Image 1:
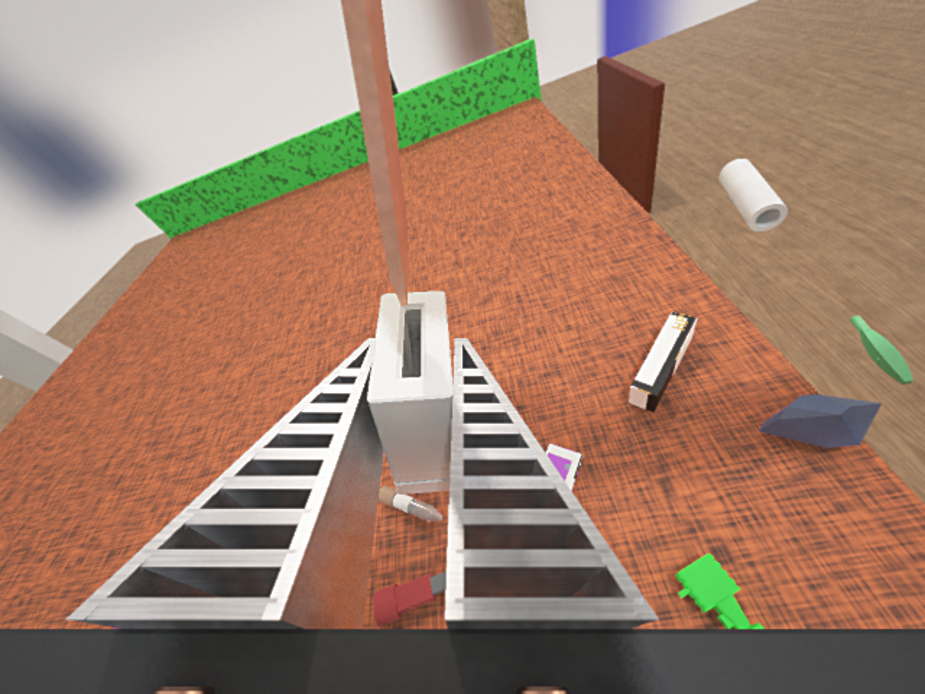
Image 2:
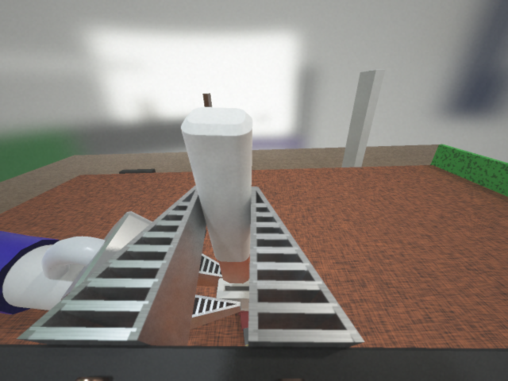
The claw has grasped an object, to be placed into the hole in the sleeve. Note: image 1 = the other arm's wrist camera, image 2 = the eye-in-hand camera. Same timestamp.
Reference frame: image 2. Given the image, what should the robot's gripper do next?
It's lined up and straight, so slide it straight in.
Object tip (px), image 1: (405, 288)
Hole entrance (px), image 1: (412, 336)
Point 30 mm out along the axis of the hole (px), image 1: (388, 171)
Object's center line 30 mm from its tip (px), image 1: (373, 64)
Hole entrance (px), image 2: (237, 288)
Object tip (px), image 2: (236, 282)
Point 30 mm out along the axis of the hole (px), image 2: (235, 272)
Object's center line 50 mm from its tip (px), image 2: (232, 249)
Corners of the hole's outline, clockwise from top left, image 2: (224, 285), (249, 285), (249, 290), (224, 290)
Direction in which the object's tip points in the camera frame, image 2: [-0.02, 0.70, 0.71]
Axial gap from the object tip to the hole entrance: 11 mm
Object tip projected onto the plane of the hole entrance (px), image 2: (237, 288)
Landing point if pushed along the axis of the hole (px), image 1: (412, 336)
